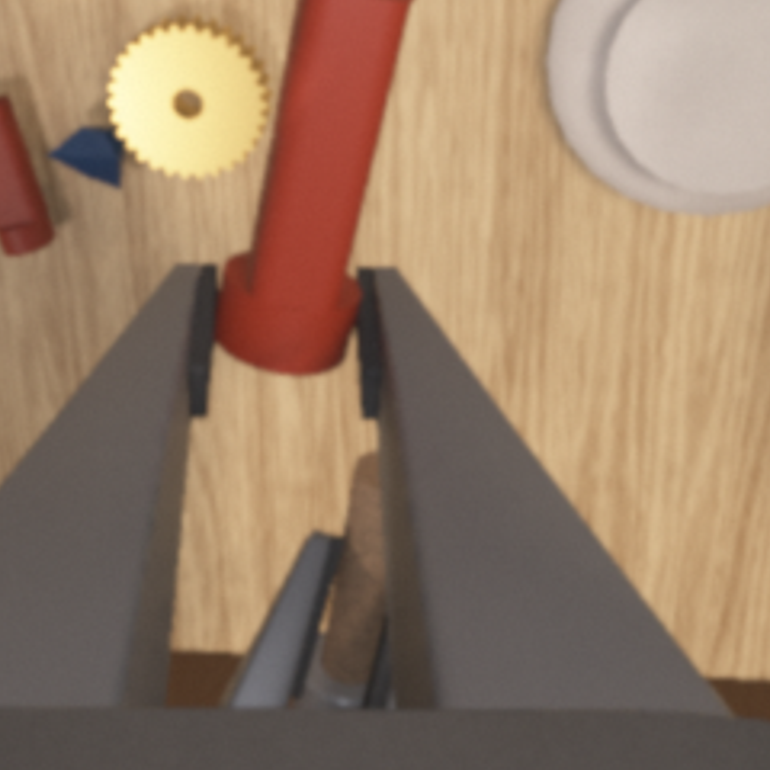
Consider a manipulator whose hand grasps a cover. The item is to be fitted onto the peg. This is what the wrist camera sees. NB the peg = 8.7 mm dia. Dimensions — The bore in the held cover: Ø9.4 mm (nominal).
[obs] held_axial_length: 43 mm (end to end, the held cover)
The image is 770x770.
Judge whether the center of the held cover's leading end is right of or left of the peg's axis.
left

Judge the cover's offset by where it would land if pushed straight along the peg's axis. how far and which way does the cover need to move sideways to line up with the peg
16 mm right

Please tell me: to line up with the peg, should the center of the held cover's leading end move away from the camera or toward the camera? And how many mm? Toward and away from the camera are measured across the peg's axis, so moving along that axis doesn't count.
away, 15 mm

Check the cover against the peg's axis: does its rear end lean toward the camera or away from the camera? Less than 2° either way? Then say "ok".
away

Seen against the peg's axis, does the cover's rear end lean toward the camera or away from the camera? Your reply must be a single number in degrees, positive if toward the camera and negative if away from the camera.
-6.8

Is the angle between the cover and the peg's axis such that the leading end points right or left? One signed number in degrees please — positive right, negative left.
-3.8

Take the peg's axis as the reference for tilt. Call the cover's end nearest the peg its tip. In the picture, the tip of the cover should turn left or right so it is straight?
right

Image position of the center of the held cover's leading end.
(279, 343)

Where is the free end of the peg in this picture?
(385, 470)

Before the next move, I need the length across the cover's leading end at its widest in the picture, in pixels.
138 px

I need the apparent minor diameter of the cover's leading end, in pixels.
62 px

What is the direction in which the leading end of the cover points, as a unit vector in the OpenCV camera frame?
[-0.20, 0.89, 0.40]

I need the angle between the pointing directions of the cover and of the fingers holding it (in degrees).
96.5°

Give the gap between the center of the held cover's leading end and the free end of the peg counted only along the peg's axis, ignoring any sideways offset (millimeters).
27 mm

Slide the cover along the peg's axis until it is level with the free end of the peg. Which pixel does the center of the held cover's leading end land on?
(256, 521)

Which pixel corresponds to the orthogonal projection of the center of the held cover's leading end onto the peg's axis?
(418, 301)
